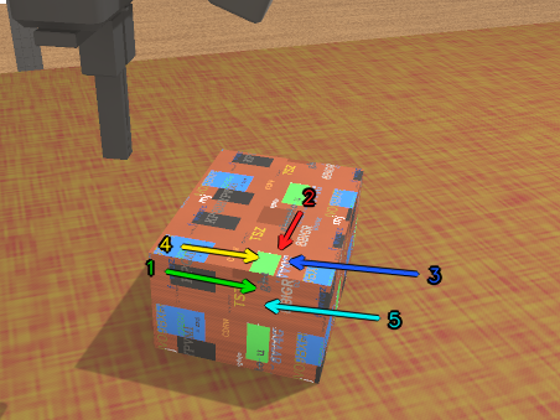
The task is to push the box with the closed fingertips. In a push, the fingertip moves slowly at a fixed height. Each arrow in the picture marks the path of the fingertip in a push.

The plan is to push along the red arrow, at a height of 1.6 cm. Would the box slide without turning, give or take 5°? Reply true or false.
true
